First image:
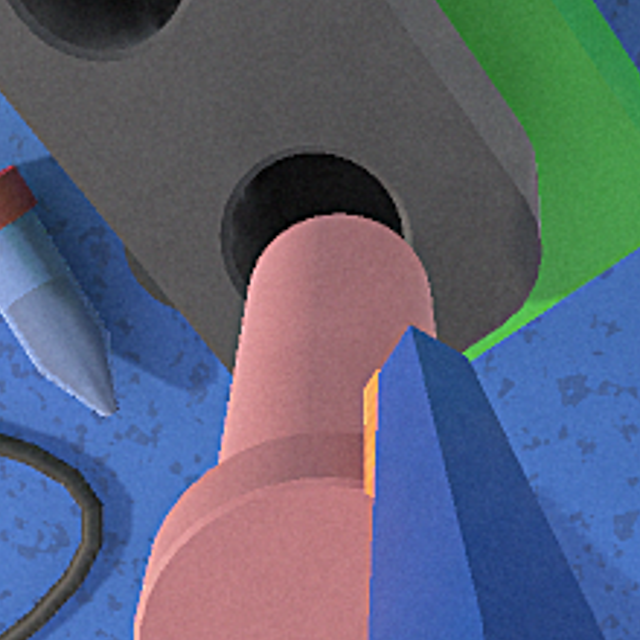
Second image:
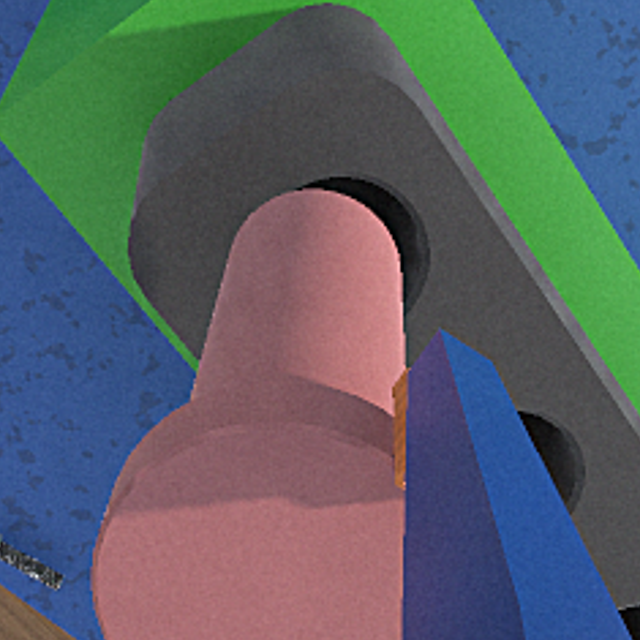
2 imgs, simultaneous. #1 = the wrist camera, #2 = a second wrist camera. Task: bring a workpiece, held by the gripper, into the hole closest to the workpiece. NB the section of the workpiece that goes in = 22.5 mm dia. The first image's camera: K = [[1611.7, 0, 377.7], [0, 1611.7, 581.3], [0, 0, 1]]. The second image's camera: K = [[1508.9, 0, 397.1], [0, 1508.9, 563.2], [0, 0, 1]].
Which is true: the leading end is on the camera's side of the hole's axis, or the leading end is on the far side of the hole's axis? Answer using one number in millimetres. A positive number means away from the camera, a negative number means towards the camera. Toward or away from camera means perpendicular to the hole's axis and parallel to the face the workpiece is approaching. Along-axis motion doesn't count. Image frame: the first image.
2
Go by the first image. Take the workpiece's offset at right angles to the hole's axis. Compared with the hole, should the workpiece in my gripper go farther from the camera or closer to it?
It should go closer to the camera.
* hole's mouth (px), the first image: (315, 242)
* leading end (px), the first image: (339, 304)
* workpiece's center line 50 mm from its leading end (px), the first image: (335, 482)
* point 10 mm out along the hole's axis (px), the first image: (307, 265)
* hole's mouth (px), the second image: (340, 260)
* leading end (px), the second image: (314, 275)
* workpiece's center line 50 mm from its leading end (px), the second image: (296, 436)
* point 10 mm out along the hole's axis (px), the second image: (345, 285)
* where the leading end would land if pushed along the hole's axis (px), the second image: (309, 236)
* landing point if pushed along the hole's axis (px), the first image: (350, 268)
